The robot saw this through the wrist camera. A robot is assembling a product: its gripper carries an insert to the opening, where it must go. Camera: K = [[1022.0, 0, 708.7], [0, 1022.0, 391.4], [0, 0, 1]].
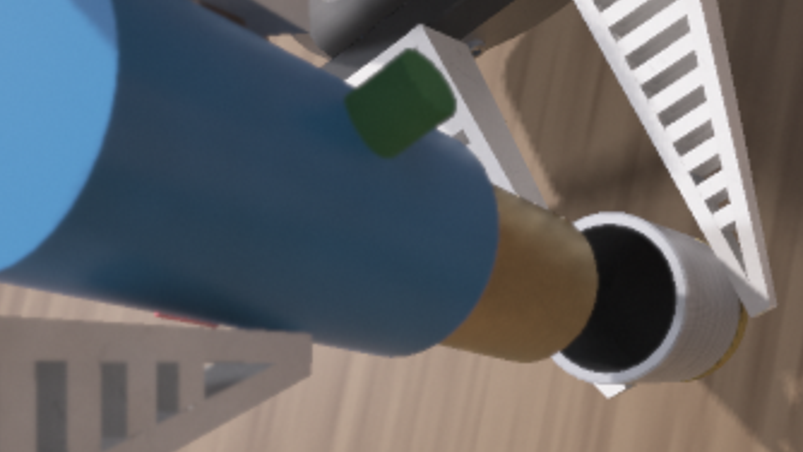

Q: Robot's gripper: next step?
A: Tilt the insert's rear end 6 degrees down in the image and 7 degrees toward the camera, pivoting on its leading end. Then slide it straight in.

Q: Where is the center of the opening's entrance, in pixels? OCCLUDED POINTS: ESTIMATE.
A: (606, 298)

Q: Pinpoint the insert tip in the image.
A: (534, 288)

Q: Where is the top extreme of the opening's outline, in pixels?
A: (617, 224)

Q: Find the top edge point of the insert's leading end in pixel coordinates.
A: (548, 217)

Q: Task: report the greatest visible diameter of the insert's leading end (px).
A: 144 px

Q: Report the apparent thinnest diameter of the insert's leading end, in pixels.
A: 119 px

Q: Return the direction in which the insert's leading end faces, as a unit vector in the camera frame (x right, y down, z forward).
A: [0.40, 0.10, 0.91]

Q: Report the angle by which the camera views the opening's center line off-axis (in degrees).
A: 25 degrees

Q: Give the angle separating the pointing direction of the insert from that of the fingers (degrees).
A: 13 degrees

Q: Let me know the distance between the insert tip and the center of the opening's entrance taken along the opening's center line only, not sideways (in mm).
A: 21.9 mm
